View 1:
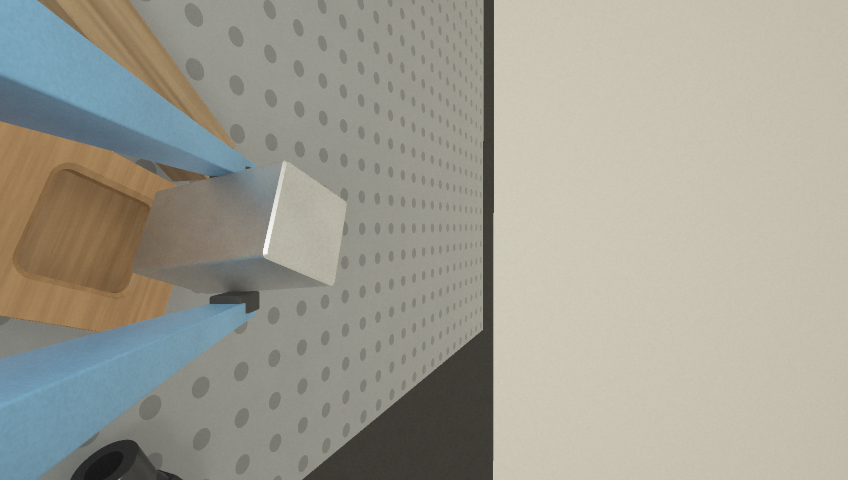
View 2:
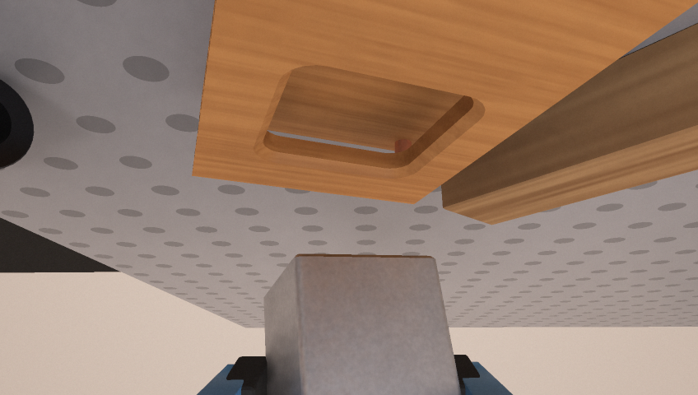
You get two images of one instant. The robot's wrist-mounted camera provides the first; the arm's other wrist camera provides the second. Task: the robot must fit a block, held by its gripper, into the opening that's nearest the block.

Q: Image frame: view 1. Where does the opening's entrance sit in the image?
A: (97, 234)
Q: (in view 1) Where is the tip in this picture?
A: (182, 244)
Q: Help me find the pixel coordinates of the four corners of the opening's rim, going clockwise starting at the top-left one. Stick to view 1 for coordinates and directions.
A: (62, 162), (159, 207), (128, 296), (14, 268)
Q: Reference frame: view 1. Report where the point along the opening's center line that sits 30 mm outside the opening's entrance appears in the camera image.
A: (154, 234)
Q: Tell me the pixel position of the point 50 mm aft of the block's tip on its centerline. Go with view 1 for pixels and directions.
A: (286, 229)
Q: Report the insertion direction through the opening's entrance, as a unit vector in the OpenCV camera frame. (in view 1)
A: [-0.92, -0.01, 0.39]
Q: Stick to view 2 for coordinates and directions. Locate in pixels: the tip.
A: (344, 276)
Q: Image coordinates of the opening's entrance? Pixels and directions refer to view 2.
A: (360, 134)
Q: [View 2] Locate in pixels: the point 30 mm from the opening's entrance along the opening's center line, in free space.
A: (361, 274)
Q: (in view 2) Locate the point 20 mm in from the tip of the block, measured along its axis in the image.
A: (354, 374)
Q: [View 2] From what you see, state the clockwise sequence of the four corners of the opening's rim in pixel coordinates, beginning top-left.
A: (296, 67), (485, 106), (402, 177), (258, 156)
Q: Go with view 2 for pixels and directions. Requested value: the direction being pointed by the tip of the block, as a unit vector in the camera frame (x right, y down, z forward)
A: [-0.11, -0.90, 0.42]
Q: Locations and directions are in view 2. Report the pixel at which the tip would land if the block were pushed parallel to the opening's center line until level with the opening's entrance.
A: (344, 158)
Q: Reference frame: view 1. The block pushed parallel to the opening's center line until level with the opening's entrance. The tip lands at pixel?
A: (130, 243)
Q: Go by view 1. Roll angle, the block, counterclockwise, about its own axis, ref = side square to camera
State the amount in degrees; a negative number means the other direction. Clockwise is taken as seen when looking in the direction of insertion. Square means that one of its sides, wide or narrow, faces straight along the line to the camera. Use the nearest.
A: -28
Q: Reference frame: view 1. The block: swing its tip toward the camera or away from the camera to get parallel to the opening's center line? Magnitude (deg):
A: toward, 5 deg
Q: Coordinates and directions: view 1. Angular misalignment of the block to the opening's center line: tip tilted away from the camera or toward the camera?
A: away
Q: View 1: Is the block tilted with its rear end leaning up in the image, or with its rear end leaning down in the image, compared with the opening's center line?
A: up
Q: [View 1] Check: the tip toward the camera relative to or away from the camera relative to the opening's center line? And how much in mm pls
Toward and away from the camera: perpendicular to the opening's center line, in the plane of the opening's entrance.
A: away, 12.0 mm
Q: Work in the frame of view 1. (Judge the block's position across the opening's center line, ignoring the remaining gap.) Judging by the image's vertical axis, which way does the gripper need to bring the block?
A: Up
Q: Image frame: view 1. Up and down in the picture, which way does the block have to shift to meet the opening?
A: Up
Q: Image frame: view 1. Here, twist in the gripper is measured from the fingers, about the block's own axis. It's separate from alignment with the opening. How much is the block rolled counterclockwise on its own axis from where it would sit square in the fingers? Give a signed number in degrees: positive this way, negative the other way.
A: -21
